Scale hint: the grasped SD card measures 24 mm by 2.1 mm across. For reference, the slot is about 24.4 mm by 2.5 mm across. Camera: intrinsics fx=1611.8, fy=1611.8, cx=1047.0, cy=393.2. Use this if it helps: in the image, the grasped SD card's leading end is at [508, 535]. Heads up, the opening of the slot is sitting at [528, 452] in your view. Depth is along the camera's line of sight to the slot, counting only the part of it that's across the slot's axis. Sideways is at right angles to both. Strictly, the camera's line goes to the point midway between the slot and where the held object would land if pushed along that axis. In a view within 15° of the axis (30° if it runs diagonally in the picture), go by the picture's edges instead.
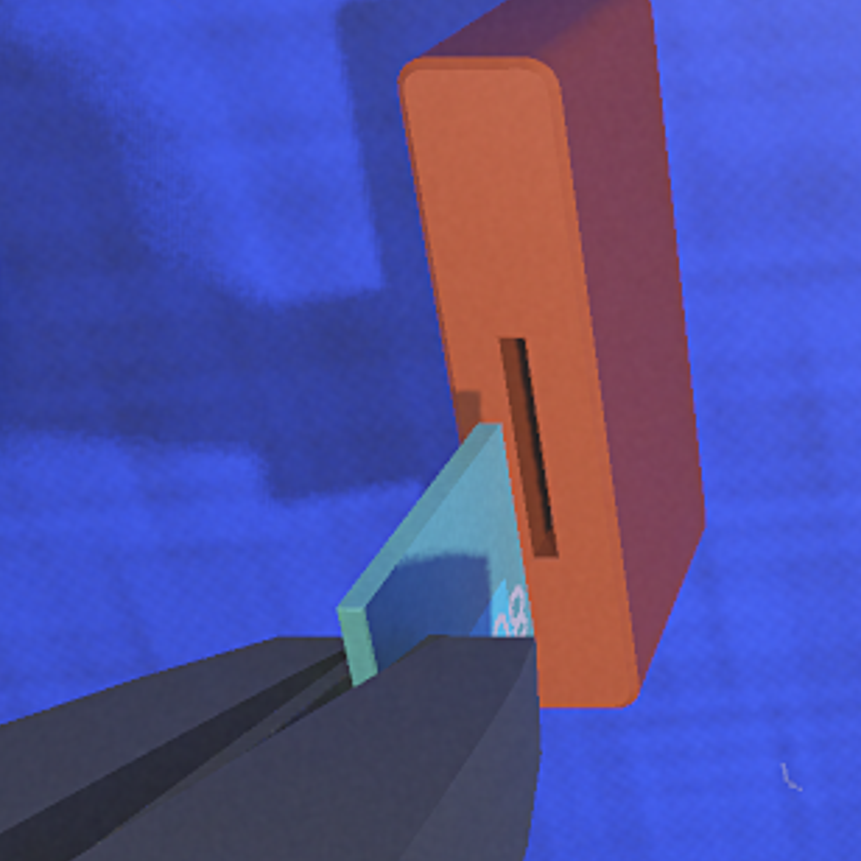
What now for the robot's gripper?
Move the grasped SD card 2.6 mm left and 3.5 mm closer to the camera. Then slide it straight in.

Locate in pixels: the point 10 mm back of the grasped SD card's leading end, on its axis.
[473, 590]

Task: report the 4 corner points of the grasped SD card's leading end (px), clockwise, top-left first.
[478, 422], [501, 422], [536, 641], [514, 641]

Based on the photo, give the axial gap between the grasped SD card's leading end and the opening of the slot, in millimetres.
8.7

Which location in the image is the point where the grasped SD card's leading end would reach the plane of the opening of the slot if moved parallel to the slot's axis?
[535, 492]

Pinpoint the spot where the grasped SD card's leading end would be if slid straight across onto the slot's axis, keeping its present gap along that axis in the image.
[500, 494]

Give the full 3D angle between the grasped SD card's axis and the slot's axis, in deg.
1
